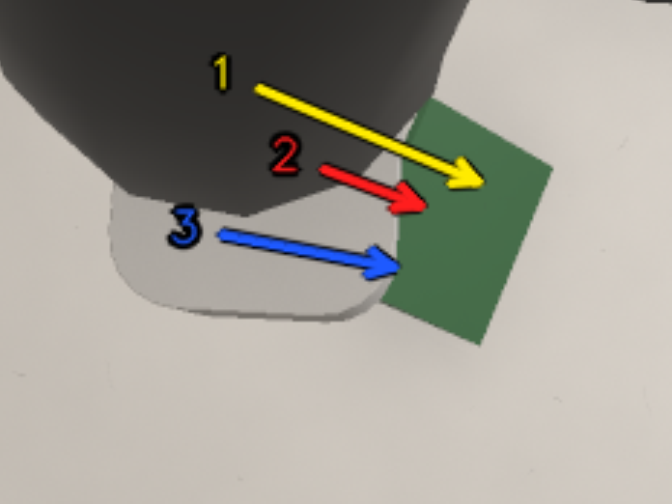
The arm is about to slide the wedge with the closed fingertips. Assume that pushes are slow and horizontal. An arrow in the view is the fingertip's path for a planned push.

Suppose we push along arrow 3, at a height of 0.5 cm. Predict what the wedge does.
It slides, and turns counterclockwise by about 20° (seen from above).
